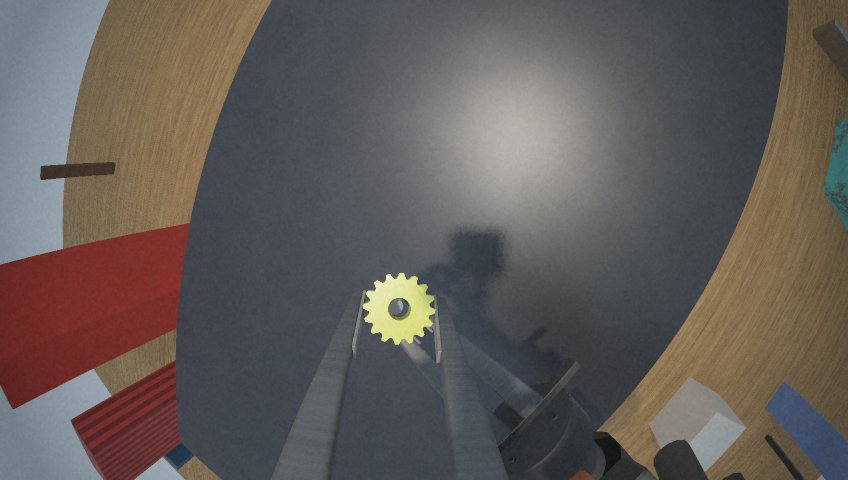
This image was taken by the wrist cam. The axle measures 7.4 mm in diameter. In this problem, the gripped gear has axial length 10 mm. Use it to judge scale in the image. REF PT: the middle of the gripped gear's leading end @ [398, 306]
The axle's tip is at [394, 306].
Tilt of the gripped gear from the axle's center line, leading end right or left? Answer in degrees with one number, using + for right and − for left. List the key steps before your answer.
Leading end at [398, 306]
10 mm back along its center line: [399, 309]
If it were straight, that would be at [398, 306]
The difference has a component of 1.1 px right
At about 2.67 px/mm, that's 1.1 / 2.67 = 0.4 mm
Its tail end leans asin(0.4 / 10) = 2° that way, so its leading end points left
Answer: -2
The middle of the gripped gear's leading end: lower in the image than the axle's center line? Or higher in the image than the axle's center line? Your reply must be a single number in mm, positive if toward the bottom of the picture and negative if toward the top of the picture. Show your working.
Leading end at [398, 306], axle at [394, 306]
Gap along the axis ≈ 7.8 mm
Pushed straight on, it lands at [398, 306]
Its miss has a component of 0.3 px toward the bottom of the picture
Scale that way ≈ 2.32 px/mm
Offset = 0.3 / 2.32 = 0.1 mm
Answer: 0.1
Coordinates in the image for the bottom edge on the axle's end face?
[394, 314]
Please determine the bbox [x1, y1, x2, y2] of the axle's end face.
[385, 297, 402, 314]
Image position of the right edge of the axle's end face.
[402, 306]
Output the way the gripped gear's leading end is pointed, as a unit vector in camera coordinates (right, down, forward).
[-0.12, 0.11, 0.99]
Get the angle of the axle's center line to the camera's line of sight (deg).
1°
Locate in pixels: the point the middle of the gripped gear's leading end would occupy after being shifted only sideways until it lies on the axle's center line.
[393, 306]
